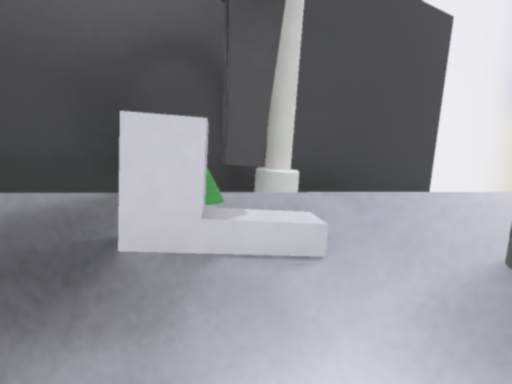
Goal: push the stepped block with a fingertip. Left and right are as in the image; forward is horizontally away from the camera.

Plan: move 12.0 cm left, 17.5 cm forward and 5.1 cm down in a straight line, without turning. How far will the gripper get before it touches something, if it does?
About 11.7 cm
